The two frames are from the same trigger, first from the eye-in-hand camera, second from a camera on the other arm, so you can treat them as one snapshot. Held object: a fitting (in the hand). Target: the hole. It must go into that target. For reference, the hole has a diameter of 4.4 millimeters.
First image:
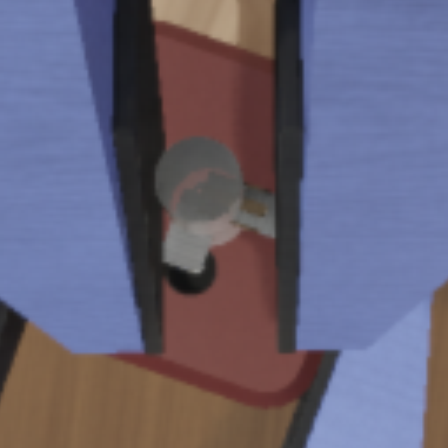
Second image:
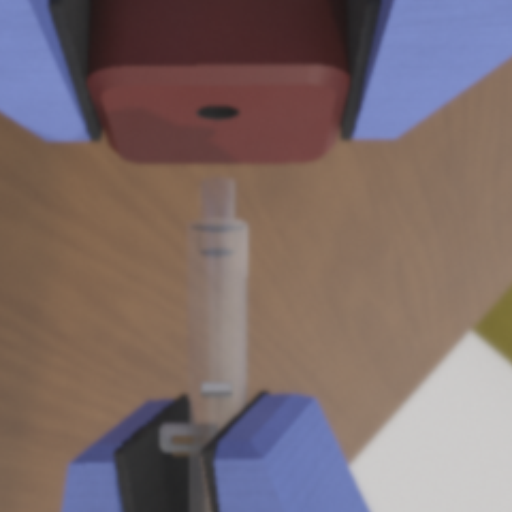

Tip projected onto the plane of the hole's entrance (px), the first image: (212,213)
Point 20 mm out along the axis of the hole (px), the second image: (217,301)
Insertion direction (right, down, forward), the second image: [0.00, -0.96, 0.29]
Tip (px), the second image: (217,182)
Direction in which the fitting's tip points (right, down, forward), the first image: [0.01, -0.02, 1.00]
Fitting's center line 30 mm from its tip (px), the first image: (201,188)
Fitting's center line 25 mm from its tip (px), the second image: (217,418)
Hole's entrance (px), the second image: (217,112)
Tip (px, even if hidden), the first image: (210,210)
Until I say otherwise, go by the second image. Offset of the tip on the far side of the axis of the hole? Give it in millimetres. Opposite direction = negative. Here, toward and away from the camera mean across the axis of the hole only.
5.1
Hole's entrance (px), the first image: (190,269)
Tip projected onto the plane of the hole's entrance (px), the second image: (217,128)
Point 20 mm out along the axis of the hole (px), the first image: (182,264)
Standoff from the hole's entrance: 6.1 mm
